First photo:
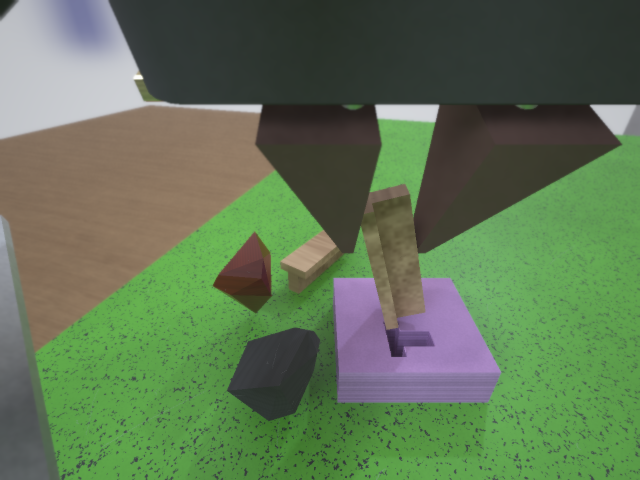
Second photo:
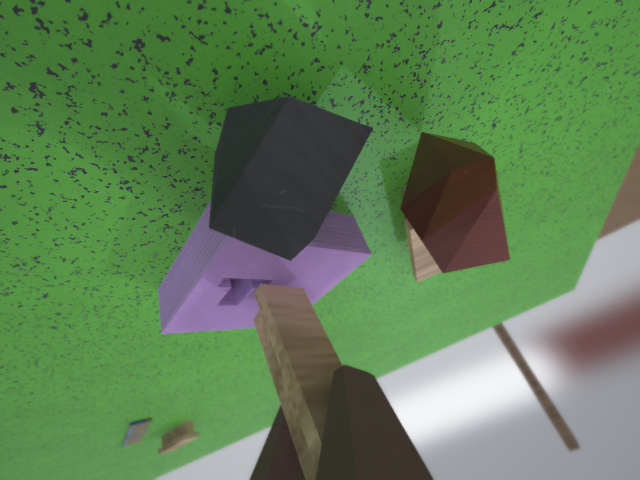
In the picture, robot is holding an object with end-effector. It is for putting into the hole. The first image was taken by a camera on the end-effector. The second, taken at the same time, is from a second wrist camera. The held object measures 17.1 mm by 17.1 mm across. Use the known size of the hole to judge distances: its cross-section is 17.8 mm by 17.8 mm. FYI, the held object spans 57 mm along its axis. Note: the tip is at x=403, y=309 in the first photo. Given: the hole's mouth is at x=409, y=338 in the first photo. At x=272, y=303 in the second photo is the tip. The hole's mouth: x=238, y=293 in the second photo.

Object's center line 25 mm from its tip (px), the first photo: x=394, y=267
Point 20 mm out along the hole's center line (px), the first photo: x=417, y=300
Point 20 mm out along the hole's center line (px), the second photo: x=251, y=351
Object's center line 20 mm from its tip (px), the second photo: x=291, y=351
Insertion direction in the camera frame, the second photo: [-0.31, -0.80, 0.51]
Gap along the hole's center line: 4.4 mm
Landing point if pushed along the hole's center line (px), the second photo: x=269, y=292
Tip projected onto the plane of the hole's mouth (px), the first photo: x=401, y=317

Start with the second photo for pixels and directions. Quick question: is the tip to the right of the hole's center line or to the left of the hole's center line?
Right

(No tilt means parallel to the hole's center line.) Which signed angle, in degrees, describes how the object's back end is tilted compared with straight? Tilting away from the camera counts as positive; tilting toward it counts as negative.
-16°

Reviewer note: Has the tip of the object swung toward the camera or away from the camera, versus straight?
The tip has swung 16° away from the camera.

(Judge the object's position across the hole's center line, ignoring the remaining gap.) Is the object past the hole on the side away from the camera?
Yes

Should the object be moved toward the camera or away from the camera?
toward the camera

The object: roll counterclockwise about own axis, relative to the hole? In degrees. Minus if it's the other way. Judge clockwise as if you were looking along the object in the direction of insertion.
0

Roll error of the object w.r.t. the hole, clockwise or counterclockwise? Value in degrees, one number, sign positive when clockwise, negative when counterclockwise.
0

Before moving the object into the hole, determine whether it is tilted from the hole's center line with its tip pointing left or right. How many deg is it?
Left, 4°

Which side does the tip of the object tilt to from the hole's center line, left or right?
Left

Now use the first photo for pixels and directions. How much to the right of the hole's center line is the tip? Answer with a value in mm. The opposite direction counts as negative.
-4.7

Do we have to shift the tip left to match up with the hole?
No
